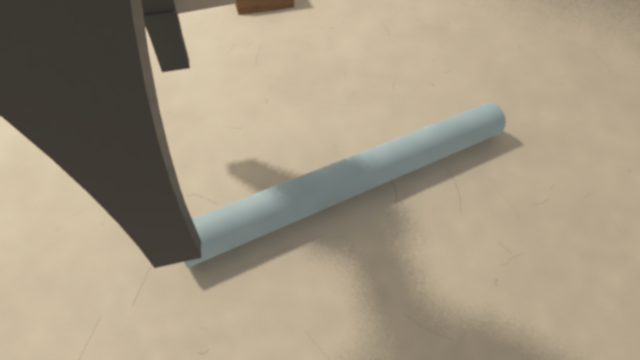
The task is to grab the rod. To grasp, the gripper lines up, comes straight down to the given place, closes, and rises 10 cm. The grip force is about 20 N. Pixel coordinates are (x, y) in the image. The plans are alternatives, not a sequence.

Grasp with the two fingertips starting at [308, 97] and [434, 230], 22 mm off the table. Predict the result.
The fingers miss it, and close on air.

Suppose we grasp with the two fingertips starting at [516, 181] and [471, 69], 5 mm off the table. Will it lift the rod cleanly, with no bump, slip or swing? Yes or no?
No

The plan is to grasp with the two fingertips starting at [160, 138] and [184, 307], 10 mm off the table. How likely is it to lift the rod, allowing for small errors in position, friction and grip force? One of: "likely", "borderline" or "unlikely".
likely

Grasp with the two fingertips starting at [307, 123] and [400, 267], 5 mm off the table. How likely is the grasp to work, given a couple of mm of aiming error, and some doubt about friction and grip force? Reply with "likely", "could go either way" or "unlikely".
likely

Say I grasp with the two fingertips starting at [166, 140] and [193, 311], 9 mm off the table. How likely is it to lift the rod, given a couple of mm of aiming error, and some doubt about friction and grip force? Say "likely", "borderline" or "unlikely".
likely
